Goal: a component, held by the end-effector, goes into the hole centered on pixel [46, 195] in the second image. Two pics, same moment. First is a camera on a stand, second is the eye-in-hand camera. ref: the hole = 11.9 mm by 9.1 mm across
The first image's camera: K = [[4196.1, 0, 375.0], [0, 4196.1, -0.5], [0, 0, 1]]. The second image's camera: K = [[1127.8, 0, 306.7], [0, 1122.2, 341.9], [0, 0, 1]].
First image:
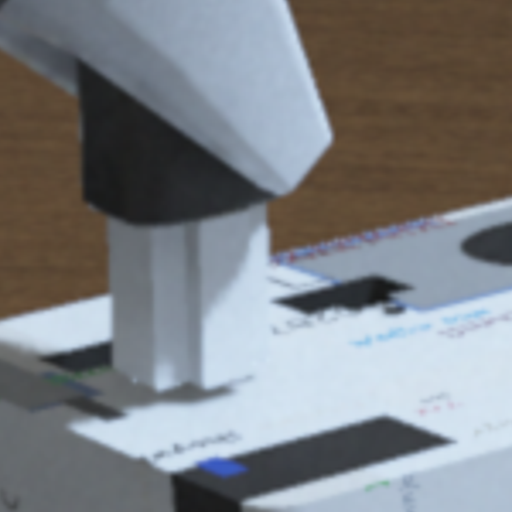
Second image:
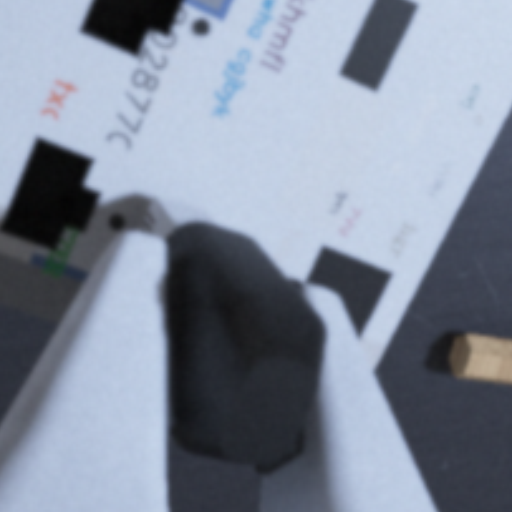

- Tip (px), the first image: (191, 365)
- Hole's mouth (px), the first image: (113, 351)
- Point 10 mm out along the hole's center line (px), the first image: (103, 240)
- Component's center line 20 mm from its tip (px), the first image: (185, 140)
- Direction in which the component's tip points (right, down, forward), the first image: [0.02, 0.96, 0.28]
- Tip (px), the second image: (162, 247)
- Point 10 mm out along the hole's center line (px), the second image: (51, 221)
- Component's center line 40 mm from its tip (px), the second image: (268, 409)
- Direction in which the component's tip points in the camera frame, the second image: [-0.34, -0.42, 0.84]
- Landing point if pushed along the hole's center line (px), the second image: (160, 242)
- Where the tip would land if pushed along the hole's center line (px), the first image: (193, 386)
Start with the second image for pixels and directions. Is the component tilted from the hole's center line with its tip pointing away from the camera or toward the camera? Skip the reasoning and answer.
Toward
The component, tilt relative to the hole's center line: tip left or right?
Left
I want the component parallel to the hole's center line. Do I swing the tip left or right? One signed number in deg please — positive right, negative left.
+4
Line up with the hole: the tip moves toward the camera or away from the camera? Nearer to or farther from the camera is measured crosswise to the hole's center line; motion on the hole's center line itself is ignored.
Toward
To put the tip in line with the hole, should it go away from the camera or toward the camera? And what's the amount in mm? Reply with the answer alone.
Toward, 9.4 mm
